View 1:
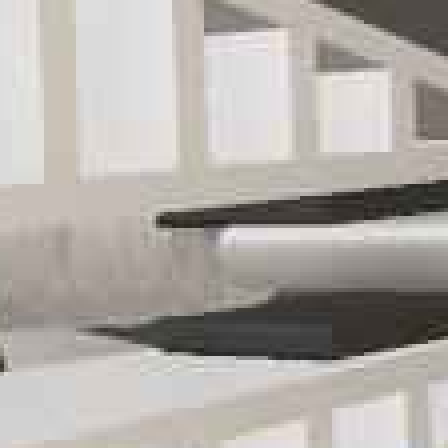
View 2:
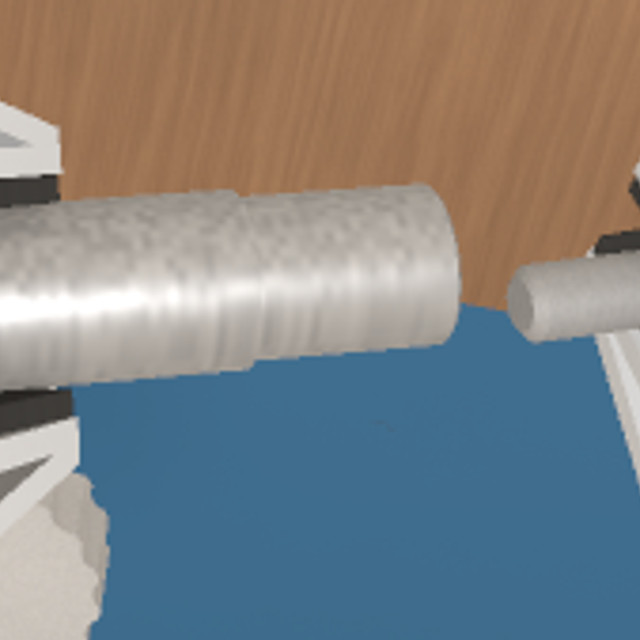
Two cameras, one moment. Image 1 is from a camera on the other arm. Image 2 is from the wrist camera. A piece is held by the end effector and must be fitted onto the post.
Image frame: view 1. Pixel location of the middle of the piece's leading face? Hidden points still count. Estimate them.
(234, 233)
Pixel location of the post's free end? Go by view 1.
(242, 249)
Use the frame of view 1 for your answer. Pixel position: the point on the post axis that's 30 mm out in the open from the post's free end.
(28, 251)
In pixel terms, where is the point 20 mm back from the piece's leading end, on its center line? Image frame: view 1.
(110, 245)
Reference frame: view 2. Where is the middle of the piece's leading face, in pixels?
(432, 263)
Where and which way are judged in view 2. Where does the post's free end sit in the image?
(519, 304)
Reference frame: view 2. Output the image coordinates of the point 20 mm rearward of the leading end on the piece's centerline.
(193, 282)
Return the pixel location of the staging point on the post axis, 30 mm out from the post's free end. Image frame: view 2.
(170, 350)
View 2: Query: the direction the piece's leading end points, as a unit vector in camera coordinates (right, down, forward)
[0.98, -0.05, 0.17]
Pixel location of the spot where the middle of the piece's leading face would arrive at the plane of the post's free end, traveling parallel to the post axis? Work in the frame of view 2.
(502, 255)
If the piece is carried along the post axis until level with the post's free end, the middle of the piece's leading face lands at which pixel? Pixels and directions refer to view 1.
(284, 232)
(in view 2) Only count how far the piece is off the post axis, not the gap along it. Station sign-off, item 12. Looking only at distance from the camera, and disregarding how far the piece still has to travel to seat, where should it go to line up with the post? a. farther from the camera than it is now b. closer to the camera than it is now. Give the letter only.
b
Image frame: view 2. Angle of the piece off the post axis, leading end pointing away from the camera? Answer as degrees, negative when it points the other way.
-5
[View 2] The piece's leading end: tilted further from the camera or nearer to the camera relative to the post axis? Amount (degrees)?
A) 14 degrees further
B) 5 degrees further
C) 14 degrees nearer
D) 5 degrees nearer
D
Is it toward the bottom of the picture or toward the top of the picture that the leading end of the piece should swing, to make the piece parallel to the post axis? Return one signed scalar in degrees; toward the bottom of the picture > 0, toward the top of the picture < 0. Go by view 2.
-2
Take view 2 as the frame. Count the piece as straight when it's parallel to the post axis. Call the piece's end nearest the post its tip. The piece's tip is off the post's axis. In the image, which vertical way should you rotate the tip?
Up
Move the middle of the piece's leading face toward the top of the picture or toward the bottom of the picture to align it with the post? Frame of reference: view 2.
down
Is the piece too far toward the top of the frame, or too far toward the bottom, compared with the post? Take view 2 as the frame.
Too far toward the top
